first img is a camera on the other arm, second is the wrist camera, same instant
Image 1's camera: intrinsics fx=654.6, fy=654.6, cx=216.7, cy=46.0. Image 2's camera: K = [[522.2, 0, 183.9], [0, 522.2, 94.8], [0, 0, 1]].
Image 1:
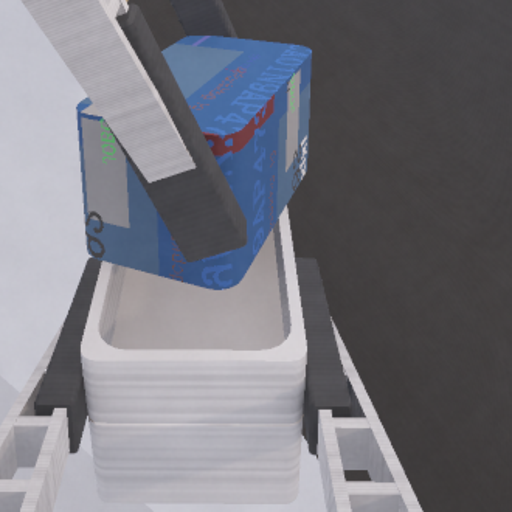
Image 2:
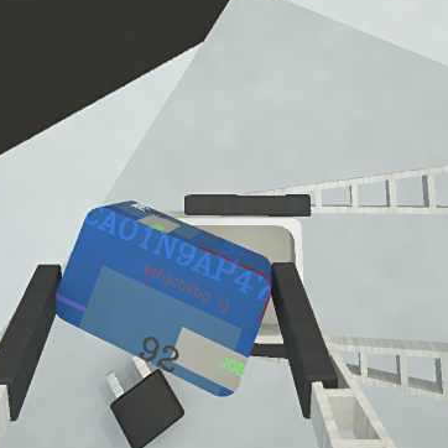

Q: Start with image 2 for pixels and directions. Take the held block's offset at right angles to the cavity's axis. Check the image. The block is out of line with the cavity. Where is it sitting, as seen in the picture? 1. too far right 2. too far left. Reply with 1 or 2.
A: 2

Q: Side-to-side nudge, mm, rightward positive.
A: 8.3 mm

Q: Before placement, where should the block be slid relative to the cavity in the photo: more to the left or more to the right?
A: It should be slid more to the right.

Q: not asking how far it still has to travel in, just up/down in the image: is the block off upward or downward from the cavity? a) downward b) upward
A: b

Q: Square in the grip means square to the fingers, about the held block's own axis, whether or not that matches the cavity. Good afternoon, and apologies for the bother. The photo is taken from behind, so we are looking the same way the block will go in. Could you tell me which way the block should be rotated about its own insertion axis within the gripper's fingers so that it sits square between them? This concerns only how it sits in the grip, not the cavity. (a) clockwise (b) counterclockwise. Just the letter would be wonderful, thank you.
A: b

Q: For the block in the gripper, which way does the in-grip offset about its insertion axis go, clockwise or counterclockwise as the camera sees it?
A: clockwise

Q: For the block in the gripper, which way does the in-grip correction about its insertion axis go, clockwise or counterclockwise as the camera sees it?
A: counterclockwise

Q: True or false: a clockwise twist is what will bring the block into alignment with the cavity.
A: False

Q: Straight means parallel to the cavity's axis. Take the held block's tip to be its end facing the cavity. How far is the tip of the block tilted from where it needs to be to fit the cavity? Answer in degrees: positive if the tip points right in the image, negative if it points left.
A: +5°

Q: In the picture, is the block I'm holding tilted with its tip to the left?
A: No
